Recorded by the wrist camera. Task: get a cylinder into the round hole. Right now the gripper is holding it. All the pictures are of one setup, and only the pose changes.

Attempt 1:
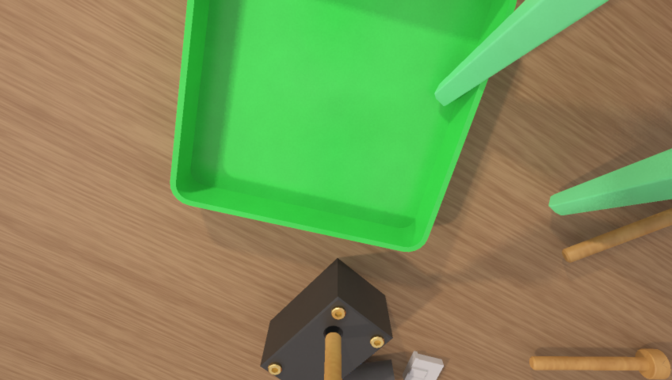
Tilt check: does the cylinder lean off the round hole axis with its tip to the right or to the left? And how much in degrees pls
0°

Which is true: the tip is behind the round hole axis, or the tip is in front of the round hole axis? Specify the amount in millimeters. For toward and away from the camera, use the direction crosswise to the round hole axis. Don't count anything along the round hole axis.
0.0 mm

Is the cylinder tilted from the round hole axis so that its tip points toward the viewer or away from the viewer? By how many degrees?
0°

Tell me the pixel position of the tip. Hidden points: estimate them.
(333, 337)

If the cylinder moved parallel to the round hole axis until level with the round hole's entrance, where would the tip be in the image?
(333, 333)

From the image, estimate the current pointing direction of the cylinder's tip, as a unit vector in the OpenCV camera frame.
[0.00, -0.38, 0.93]

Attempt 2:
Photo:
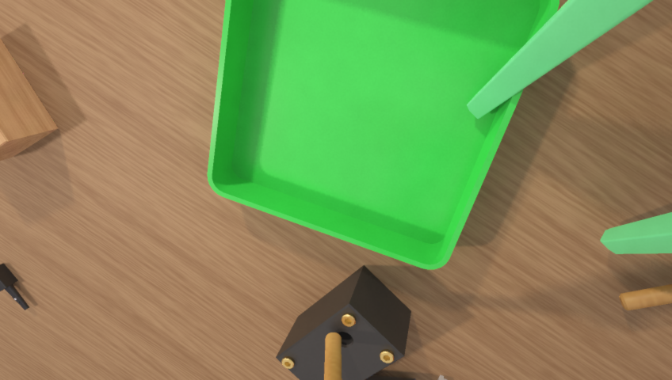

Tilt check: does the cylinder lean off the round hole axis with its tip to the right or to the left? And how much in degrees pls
15° left

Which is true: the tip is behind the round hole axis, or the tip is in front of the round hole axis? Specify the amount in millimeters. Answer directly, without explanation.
1.0 mm in front

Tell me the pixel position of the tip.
(333, 337)

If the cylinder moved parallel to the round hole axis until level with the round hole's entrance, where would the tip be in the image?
(334, 333)

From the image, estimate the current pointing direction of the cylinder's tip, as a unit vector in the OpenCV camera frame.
[0.00, -0.38, 0.93]

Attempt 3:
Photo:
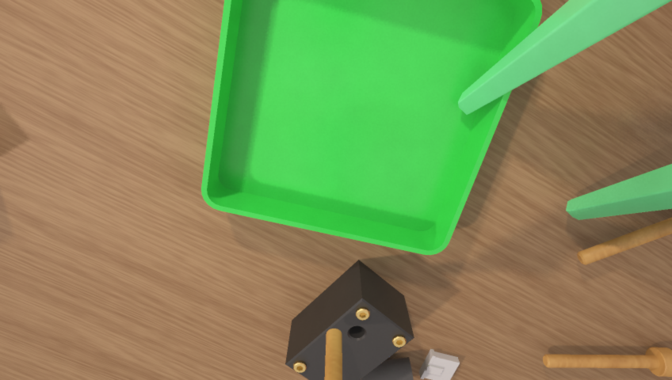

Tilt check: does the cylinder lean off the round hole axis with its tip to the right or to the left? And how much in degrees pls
0°

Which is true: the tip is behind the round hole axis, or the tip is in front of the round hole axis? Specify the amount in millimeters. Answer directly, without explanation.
7.9 mm in front

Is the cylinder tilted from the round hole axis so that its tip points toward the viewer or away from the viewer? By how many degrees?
2° toward

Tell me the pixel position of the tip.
(334, 332)

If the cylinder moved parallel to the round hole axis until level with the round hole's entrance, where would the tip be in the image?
(334, 321)

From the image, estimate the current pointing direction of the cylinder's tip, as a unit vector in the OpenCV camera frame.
[0.01, -0.43, 0.90]

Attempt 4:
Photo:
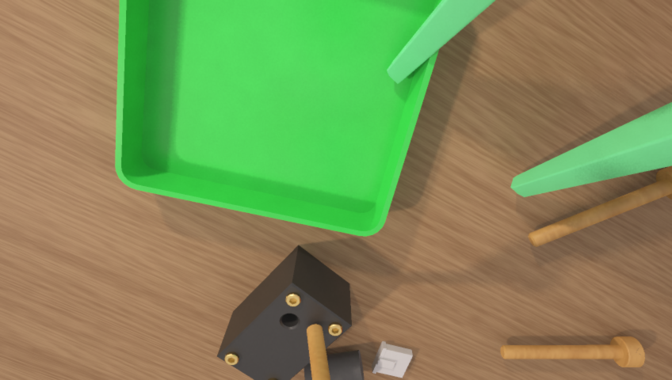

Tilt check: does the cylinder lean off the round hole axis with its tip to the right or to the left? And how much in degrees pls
10° left

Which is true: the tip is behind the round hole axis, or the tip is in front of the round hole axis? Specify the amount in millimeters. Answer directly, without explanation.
2.1 mm behind

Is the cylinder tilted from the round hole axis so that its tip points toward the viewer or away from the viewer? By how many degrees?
6° toward

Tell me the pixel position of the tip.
(314, 328)

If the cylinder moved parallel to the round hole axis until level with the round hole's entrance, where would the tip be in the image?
(314, 327)

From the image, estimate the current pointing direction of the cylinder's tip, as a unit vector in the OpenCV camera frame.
[-0.15, -0.49, 0.86]

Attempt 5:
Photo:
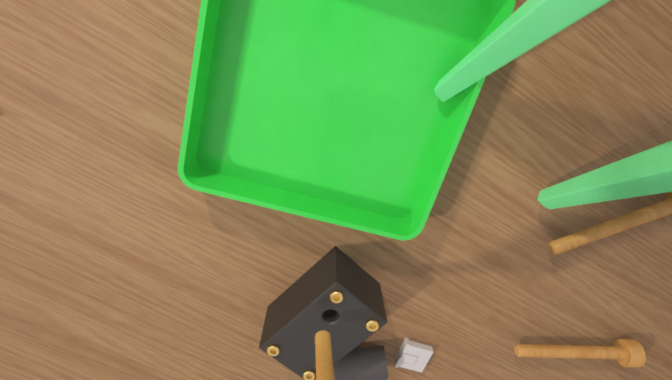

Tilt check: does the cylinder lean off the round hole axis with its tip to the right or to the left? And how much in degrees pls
3° left

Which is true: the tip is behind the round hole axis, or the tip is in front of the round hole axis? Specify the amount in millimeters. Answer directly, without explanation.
0.3 mm behind

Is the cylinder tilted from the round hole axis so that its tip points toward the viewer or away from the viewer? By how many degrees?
1° toward

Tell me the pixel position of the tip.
(322, 335)

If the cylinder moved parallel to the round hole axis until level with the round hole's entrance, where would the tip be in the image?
(323, 317)

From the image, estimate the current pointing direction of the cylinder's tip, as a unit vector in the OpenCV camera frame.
[-0.07, -0.40, 0.91]

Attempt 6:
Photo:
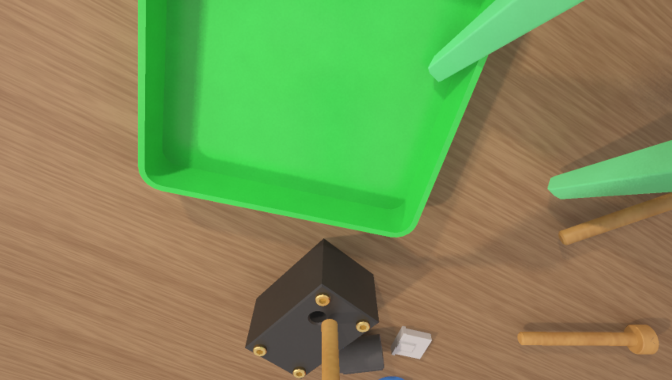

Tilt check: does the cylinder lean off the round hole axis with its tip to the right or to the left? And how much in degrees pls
2° left

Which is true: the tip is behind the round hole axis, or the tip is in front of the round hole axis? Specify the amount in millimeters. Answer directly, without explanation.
0.1 mm behind

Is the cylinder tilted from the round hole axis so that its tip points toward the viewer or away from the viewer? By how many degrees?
3° toward

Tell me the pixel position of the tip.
(329, 322)

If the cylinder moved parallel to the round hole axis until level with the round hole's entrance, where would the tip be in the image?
(329, 318)

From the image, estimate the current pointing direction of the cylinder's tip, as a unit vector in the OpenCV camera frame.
[-0.03, -0.55, 0.84]

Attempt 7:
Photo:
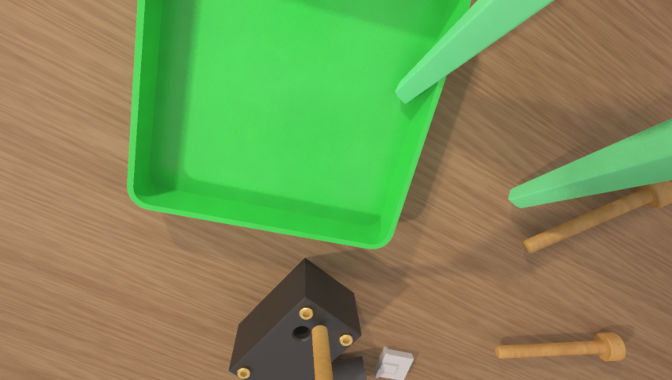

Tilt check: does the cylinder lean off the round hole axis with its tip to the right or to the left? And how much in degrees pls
2° left

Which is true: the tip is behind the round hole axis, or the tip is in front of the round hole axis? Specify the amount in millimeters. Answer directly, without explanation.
4.3 mm in front

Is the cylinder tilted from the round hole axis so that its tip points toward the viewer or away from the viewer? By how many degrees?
5° toward

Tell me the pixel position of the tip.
(319, 329)

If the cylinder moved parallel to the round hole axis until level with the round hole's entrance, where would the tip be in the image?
(319, 325)

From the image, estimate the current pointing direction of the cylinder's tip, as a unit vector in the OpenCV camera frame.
[-0.11, -0.47, 0.88]

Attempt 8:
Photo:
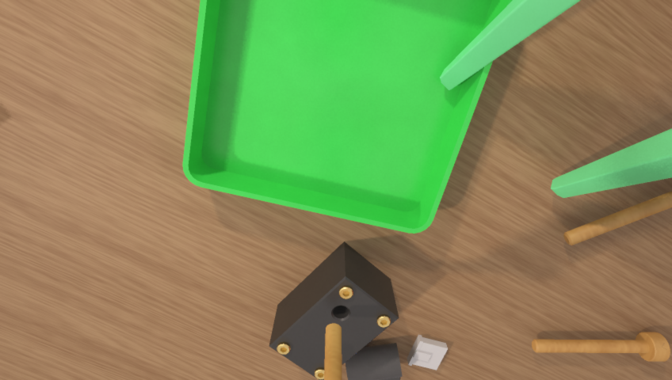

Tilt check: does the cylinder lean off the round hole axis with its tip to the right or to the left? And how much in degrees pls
0°

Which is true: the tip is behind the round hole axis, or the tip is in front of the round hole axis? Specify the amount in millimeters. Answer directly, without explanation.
0.2 mm in front

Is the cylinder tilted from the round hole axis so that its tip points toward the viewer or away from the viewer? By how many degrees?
7° toward

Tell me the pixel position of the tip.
(333, 327)

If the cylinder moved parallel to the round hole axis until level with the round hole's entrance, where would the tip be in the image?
(333, 312)

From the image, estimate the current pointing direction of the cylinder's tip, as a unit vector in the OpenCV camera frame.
[0.00, -0.49, 0.87]
